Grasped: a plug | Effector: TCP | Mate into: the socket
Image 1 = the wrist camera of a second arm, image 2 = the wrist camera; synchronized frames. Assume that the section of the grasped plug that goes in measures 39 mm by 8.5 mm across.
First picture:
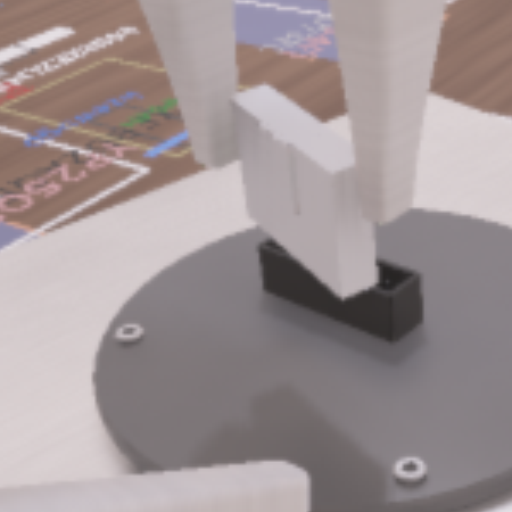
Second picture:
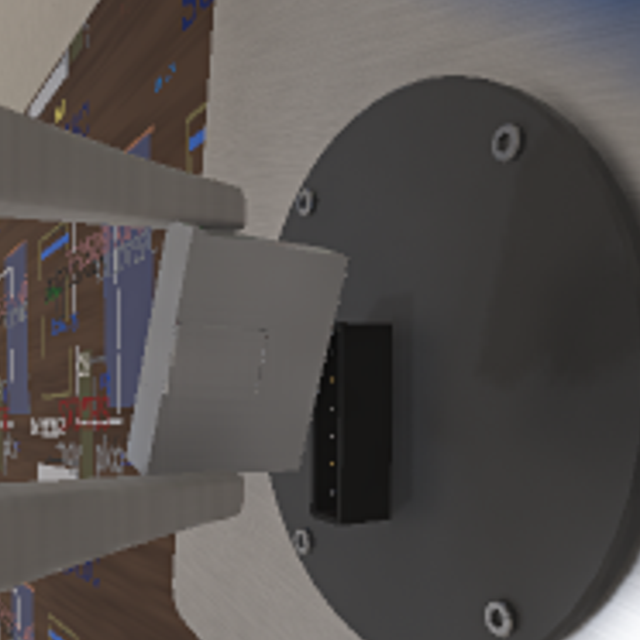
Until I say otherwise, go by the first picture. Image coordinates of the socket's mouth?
(336, 259)
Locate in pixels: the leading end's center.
(309, 248)
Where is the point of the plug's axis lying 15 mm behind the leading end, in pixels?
(303, 188)
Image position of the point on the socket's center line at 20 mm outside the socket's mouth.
(330, 184)
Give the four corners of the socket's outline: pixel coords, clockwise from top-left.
(264, 244), (289, 229), (414, 274), (389, 291)
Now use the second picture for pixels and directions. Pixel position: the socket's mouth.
(326, 422)
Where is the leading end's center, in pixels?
(310, 360)
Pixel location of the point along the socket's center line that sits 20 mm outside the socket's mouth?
(242, 426)
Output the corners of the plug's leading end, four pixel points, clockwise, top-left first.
(322, 247), (350, 257), (299, 471), (275, 452)
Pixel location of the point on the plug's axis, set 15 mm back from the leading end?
(237, 355)
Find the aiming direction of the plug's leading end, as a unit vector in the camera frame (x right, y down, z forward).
[0.83, 0.05, 0.55]
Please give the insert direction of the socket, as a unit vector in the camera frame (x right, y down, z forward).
[0.87, -0.01, 0.50]
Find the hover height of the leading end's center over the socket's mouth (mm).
18 mm
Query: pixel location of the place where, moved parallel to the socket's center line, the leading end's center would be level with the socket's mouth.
(391, 360)
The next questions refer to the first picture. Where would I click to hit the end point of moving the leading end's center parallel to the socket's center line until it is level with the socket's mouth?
(316, 319)
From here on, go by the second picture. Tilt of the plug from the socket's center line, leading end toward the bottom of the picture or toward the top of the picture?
Down
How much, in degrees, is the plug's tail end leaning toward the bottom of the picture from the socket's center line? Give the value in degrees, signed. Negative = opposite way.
-3
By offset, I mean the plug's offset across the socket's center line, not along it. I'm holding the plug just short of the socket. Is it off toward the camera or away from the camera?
It's off toward the camera.
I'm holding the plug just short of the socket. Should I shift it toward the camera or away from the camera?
I should shift it away from the camera.
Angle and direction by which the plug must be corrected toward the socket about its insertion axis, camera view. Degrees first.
17° counterclockwise
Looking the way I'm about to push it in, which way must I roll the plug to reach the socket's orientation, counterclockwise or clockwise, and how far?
Counterclockwise, 17°.
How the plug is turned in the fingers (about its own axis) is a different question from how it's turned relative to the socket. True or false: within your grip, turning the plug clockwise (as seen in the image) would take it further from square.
True
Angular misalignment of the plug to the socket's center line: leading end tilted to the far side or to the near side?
Far side
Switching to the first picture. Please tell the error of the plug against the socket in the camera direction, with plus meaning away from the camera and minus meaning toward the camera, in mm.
-25 mm
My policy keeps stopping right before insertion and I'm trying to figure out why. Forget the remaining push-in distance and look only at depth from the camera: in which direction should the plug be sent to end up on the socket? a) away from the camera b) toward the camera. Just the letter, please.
a
